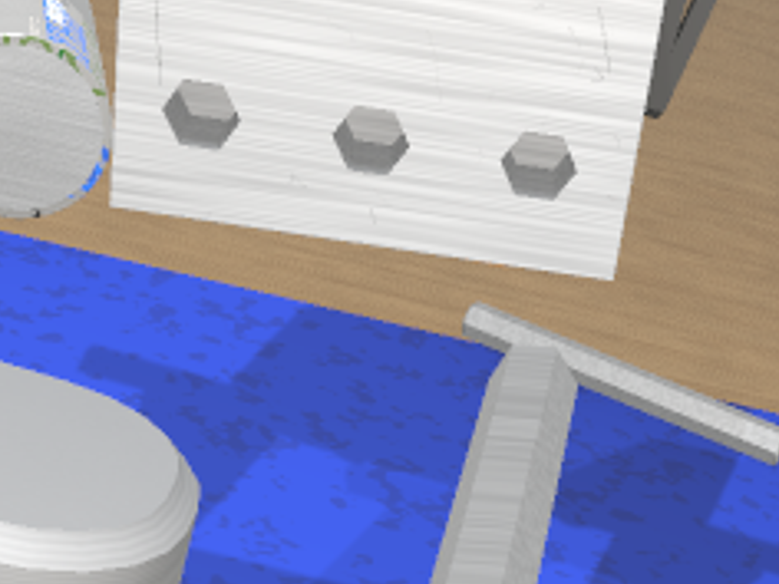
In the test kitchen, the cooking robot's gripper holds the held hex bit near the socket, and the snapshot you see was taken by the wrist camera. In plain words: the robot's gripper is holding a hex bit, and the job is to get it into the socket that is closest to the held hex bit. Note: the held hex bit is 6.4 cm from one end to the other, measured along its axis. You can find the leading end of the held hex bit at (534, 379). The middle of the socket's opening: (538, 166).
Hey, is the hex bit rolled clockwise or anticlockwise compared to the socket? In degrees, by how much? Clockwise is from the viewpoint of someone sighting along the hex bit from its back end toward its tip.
anticlockwise, 7°
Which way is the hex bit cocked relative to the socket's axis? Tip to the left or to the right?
right
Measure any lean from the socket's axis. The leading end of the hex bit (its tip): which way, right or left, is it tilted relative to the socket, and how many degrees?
Right, 5°
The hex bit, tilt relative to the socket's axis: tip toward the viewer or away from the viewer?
away
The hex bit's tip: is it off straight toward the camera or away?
Away, by 3°.
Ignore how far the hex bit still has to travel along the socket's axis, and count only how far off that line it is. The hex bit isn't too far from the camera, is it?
No, it isn't.
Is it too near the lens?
Yes
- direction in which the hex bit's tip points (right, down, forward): [0.10, -0.54, 0.84]
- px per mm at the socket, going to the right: 9.9
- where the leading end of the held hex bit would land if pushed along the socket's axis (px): (542, 126)
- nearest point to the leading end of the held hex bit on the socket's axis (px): (529, 426)
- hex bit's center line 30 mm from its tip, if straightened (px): (527, 574)
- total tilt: 6°
